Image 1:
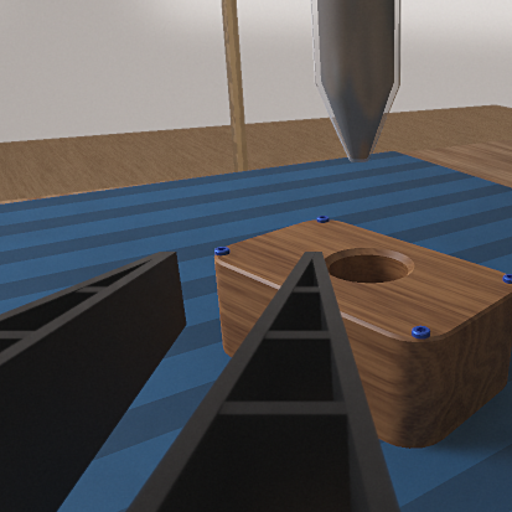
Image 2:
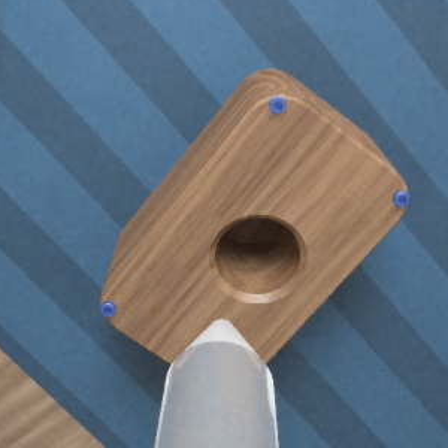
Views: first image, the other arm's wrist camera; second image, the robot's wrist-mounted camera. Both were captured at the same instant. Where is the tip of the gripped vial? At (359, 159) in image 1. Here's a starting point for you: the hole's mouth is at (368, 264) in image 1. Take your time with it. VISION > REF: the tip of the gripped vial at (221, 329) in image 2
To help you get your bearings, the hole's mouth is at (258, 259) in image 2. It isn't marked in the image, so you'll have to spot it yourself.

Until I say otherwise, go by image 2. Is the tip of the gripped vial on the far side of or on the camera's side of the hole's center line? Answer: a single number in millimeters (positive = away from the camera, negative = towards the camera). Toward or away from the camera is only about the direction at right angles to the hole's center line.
-4
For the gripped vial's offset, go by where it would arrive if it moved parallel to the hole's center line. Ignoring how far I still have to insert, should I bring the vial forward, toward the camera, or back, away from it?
I should bring it back.
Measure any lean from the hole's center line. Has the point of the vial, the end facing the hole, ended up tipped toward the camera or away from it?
Away from it
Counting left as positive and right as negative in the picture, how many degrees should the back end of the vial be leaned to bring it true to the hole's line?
-2°
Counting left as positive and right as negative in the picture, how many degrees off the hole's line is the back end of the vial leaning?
2°
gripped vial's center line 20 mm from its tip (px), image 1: (357, 89)
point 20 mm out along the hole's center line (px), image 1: (369, 207)
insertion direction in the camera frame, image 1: [-0.04, 0.90, 0.43]
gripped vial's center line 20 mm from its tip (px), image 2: (219, 384)
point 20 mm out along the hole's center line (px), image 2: (263, 296)
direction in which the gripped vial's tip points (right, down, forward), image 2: [0.05, -0.23, 0.97]
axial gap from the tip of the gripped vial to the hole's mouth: 38 mm
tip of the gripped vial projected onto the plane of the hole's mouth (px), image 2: (219, 252)
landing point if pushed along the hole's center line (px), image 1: (358, 278)
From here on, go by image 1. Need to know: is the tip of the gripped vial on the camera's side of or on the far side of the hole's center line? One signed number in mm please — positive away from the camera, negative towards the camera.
-12
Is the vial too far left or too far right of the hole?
left
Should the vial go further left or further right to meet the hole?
right
